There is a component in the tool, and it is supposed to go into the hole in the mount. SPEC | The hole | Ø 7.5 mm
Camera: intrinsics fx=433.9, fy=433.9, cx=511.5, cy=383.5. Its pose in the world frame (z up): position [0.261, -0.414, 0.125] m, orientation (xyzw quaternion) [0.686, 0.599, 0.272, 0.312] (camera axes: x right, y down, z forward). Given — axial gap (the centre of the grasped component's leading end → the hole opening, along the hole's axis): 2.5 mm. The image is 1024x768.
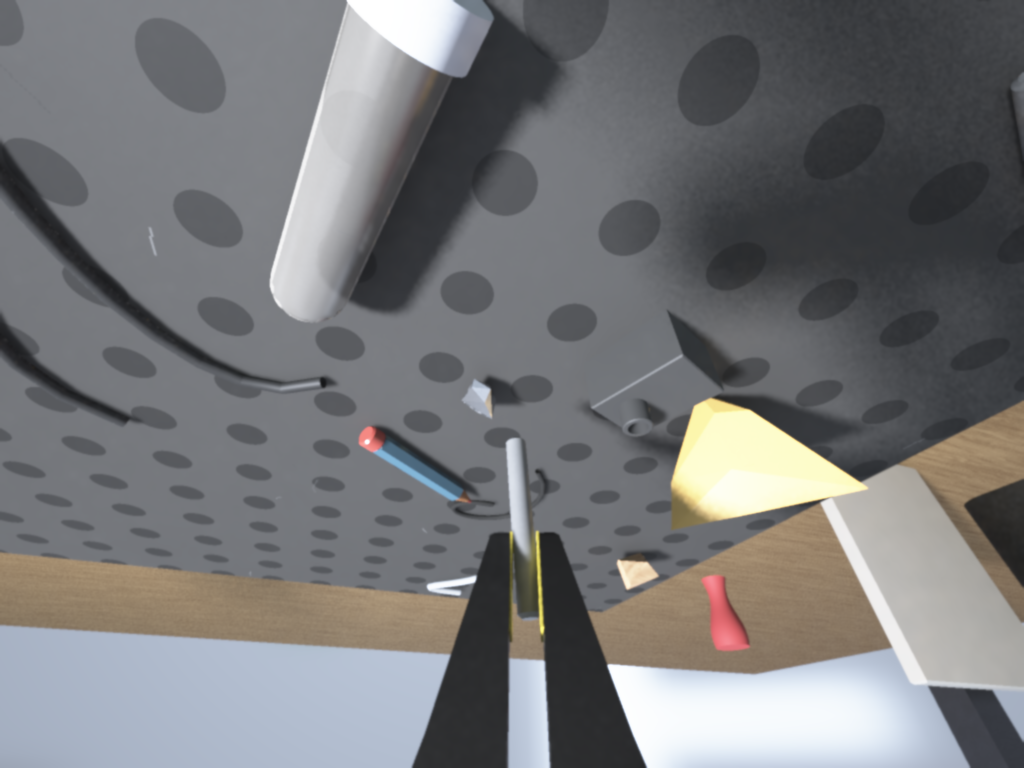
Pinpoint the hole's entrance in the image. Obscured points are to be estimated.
(638, 428)
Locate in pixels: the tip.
(515, 440)
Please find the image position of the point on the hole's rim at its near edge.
(638, 422)
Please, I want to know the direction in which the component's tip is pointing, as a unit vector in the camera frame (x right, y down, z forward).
[-0.06, -0.79, 0.61]
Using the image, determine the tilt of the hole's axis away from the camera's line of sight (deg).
56.4°
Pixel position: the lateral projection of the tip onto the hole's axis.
(639, 434)
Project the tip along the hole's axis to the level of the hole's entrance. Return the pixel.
(515, 434)
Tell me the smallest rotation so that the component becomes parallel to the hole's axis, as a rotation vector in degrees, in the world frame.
[3, -4, 0]
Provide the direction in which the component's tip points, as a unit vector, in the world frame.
[-0.07, -0.06, -1.00]
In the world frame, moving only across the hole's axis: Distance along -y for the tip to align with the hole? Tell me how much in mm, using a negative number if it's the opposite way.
-44.8
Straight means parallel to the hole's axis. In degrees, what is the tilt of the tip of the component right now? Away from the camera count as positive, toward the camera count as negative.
-4.2°
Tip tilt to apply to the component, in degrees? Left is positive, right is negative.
-3.0°
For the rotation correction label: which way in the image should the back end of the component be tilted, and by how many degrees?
Left, 3.0°
